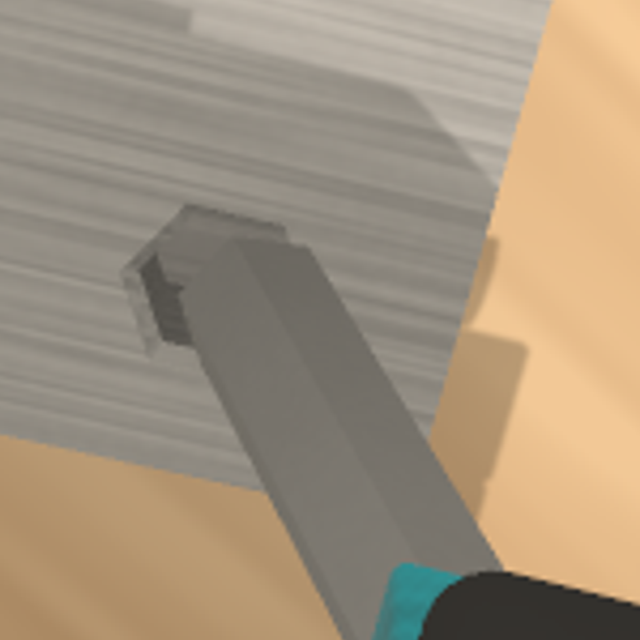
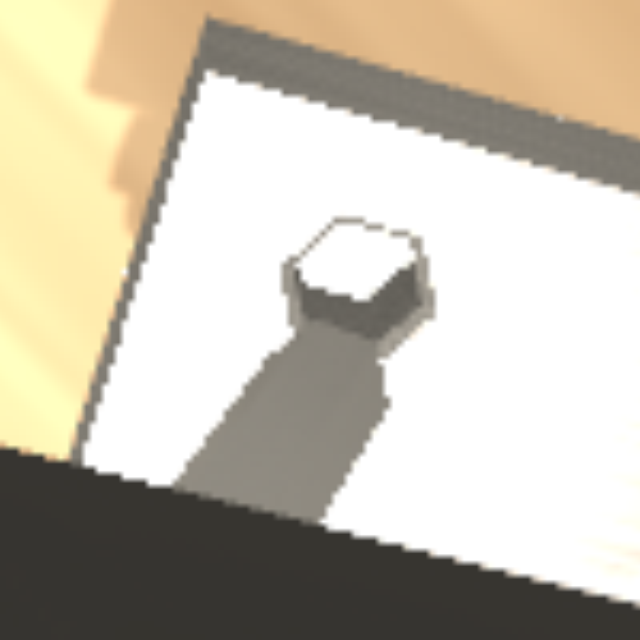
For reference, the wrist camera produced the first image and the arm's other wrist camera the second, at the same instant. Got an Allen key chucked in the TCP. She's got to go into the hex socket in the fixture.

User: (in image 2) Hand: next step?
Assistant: Tilt the Allen key's back end 12.4° right and 6.0° away from the camera, pivoting on its tip. Shift the Allen key 0.002 m right and 0.002 m towards the camera. Then slide it straight in.
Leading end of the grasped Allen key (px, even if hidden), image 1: [251, 301]
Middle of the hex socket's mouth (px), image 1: [216, 294]
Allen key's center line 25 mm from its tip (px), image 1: [390, 548]
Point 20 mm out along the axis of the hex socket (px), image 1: [213, 457]
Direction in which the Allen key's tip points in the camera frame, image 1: [-0.26, -0.54, 0.80]
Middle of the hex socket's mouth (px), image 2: [358, 291]
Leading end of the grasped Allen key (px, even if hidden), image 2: [327, 380]
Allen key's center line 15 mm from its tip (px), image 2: [271, 465]
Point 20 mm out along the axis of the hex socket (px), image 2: [374, 423]
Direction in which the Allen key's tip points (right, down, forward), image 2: [0.32, -0.38, 0.87]
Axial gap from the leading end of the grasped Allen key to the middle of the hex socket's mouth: 0.008 m
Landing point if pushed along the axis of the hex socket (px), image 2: [323, 332]
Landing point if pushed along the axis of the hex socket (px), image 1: [251, 244]
